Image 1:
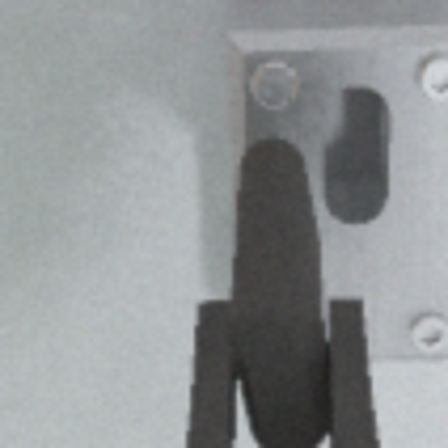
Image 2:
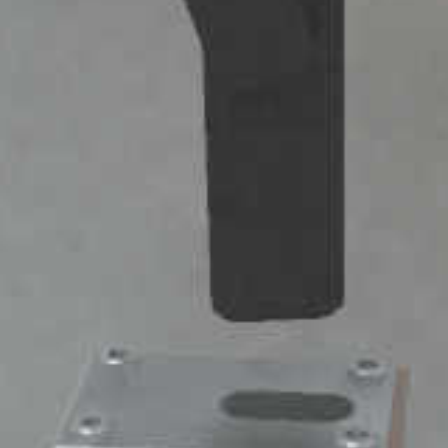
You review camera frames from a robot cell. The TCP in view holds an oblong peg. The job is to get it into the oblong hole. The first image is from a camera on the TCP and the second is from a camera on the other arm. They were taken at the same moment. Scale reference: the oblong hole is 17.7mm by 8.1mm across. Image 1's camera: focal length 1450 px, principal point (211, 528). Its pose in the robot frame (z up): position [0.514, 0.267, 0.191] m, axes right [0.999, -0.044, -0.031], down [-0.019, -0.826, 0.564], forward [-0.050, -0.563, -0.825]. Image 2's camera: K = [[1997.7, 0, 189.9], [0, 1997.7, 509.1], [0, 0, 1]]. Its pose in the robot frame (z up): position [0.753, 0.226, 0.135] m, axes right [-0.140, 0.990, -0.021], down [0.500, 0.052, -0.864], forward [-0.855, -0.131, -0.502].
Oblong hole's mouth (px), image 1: (356, 157)
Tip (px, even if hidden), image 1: (280, 204)
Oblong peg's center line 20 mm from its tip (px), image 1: (280, 277)
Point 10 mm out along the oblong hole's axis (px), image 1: (361, 187)
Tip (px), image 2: (277, 312)
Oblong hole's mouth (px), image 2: (287, 406)
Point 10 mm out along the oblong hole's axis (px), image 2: (287, 335)
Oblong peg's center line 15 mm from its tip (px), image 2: (275, 204)
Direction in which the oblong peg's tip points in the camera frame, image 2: [0.04, 0.87, 0.49]
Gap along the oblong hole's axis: 0.89 cm
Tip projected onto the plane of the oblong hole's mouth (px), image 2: (277, 373)
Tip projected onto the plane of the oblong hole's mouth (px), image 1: (280, 177)
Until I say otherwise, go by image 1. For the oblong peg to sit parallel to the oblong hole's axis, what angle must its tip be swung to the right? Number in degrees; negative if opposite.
-0.7
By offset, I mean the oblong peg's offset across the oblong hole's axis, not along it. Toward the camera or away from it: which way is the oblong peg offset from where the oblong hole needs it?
Away
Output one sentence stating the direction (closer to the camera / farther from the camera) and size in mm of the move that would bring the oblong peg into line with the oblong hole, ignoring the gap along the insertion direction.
Move it 1.5 mm closer to the camera.
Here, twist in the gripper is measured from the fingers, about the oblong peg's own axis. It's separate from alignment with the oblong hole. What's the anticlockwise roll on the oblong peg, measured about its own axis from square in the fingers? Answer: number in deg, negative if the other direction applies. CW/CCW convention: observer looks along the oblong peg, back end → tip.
10.0
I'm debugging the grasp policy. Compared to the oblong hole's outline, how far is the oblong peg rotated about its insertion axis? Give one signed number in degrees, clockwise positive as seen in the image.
-10.0°
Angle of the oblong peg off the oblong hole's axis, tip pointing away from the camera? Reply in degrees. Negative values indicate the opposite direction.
-0.9
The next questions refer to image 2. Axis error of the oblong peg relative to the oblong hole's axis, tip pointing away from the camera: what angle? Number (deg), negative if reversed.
-0.7
